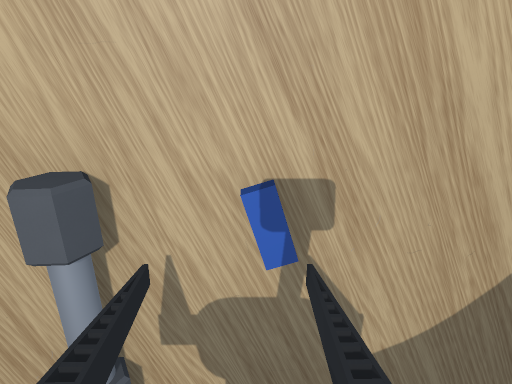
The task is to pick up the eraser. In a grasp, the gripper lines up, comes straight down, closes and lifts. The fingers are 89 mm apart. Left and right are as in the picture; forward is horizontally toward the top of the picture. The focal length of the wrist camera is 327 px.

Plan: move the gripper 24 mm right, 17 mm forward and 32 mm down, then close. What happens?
It's held firmly, and lifts cleanly.
